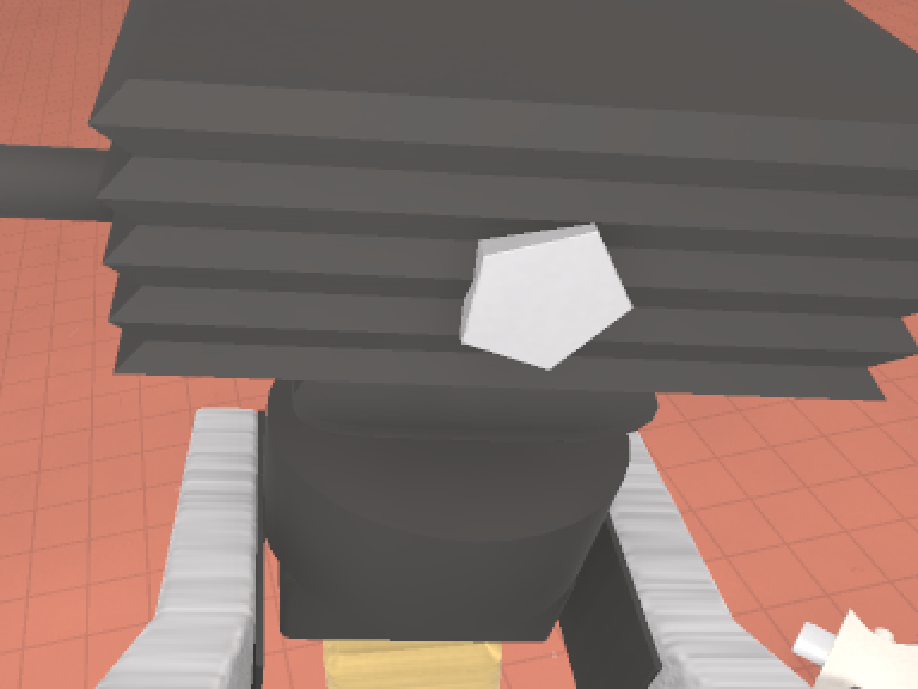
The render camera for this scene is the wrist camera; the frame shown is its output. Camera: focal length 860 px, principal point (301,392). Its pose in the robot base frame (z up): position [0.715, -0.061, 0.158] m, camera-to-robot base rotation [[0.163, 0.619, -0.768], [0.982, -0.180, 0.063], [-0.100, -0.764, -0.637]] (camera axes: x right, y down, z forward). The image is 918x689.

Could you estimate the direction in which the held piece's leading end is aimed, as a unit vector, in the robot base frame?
[-0.08, -0.16, -0.98]
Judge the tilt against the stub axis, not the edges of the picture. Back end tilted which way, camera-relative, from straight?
Toward the camera.
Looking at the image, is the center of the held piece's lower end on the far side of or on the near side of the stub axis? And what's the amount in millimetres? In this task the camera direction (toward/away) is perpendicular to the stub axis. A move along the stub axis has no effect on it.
far side, 0.1 mm
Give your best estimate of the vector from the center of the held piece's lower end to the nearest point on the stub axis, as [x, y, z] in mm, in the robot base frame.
[0.1, 0.1, 0.0]
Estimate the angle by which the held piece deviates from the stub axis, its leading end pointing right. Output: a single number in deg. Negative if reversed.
-10
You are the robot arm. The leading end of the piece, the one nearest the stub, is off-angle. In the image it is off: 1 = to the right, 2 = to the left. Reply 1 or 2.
2
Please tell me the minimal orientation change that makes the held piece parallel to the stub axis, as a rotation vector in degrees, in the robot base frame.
[9, -4, 0]
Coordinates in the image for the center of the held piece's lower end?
(407,572)
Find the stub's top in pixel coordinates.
(409,627)
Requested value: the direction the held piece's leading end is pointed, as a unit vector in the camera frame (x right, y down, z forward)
[-0.07, 0.73, 0.68]
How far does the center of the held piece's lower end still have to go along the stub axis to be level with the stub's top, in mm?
10.2 mm
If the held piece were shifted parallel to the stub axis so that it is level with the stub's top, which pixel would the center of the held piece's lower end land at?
(408,627)
